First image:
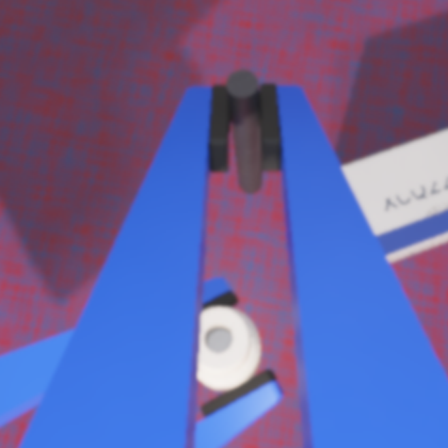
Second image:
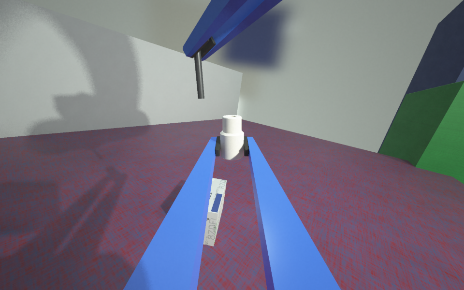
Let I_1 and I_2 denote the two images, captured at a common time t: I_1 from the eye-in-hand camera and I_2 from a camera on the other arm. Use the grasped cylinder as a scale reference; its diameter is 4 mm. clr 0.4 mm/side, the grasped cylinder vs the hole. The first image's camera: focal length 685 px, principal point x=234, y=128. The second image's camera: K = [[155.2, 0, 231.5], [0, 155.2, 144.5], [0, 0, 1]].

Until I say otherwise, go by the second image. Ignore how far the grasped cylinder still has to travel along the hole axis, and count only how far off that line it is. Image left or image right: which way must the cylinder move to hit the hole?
Image right

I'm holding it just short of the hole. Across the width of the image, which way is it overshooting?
To the left.

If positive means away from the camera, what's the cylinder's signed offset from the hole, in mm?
+17.7 mm

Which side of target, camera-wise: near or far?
Far.

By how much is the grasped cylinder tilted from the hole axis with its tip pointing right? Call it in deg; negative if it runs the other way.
1
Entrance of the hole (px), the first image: x=218, y=338
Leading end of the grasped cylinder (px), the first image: x=250, y=182
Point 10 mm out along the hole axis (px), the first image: x=214, y=329
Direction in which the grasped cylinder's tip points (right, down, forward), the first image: [0.05, 0.44, 0.90]
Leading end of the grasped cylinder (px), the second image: x=201, y=98
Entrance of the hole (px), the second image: x=232, y=116
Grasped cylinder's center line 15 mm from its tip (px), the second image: x=198, y=72
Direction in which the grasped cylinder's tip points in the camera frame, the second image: [0.03, 0.94, 0.33]
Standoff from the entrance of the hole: 8.5 mm
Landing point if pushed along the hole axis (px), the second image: x=202, y=112
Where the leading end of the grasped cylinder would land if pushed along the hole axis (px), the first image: x=251, y=199
